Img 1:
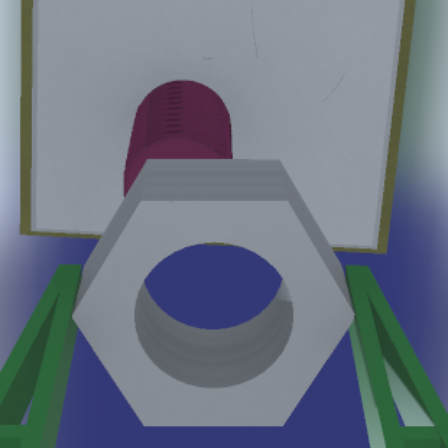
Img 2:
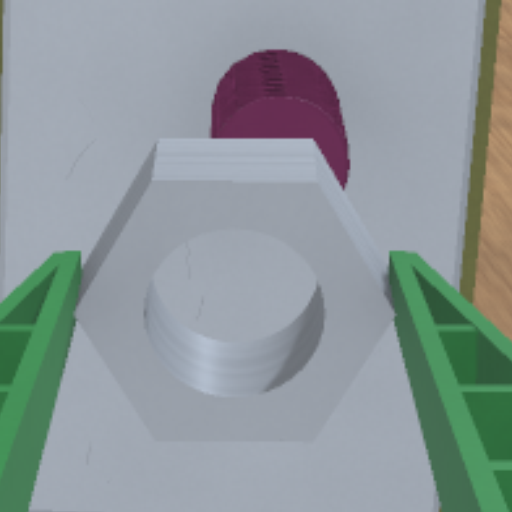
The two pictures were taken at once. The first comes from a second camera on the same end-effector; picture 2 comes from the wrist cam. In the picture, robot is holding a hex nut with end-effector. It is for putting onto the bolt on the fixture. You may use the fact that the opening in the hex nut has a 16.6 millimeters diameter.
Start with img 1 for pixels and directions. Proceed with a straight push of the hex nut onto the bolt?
No. Tilt the hex nut's tail end 3° farther from the camera, pivoting on its leading end. Move the hex nut 4.7 mm left and 2.9 mm farther from the camera. Then guide it straight on.
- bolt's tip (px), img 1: [178, 191]
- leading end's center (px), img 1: [213, 264]
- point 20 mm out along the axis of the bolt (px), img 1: [173, 254]
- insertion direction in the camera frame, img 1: [0.00, -0.31, 0.95]
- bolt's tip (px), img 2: [280, 166]
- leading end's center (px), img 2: [235, 263]
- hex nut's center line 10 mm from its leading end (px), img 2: [234, 300]
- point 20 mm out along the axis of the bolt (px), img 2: [283, 214]
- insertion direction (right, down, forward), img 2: [0.00, -0.30, 0.96]
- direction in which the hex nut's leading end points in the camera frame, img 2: [0.01, -0.34, 0.94]
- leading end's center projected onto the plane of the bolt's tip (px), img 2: [236, 189]
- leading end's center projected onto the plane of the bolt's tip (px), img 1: [212, 173]
